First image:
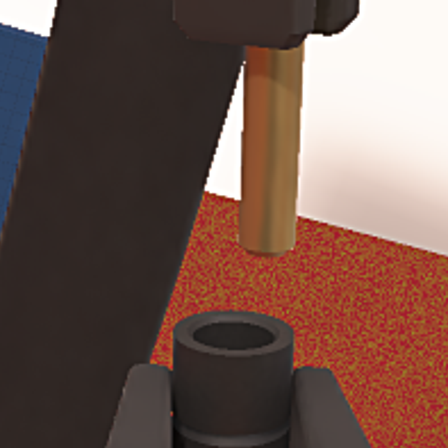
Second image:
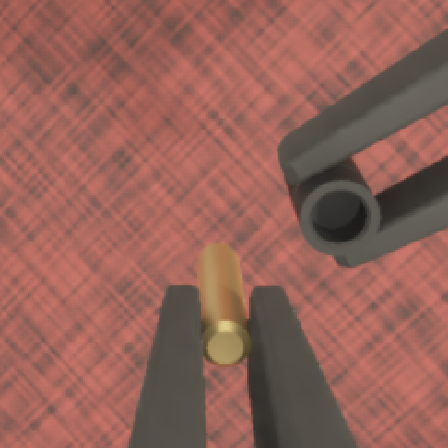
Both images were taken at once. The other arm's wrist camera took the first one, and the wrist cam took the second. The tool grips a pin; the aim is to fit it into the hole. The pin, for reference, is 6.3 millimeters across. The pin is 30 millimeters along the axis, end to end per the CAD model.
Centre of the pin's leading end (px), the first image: (266, 251)
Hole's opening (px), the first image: (233, 331)
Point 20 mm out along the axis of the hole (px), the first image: (240, 131)
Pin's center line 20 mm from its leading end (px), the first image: (273, 70)
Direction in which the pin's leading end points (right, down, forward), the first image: [-0.01, 0.93, 0.36]
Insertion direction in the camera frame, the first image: [-0.01, 0.93, 0.36]
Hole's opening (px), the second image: (339, 218)
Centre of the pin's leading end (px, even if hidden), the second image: (217, 260)
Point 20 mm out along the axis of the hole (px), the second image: (361, 267)
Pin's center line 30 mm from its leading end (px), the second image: (225, 347)
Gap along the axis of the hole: 2.1 mm
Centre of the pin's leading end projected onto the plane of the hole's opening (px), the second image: (217, 255)
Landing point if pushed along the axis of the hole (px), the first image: (265, 269)
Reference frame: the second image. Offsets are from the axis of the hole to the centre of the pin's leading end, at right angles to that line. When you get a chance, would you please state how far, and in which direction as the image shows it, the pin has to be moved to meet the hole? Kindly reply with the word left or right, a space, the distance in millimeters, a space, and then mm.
right 19.0 mm
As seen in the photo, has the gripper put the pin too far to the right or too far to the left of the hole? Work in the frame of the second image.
It has put it too far to the left.
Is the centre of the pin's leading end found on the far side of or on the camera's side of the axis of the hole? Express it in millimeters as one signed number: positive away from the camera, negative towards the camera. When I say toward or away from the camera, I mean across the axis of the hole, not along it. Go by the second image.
0.9
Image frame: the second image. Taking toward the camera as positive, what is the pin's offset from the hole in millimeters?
-0.9 mm
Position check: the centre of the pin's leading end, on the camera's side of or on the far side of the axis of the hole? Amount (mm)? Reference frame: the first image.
Far side, 18.7 mm
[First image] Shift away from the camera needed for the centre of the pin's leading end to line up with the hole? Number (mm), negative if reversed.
-18.7
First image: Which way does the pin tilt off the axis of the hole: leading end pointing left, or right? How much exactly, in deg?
0°
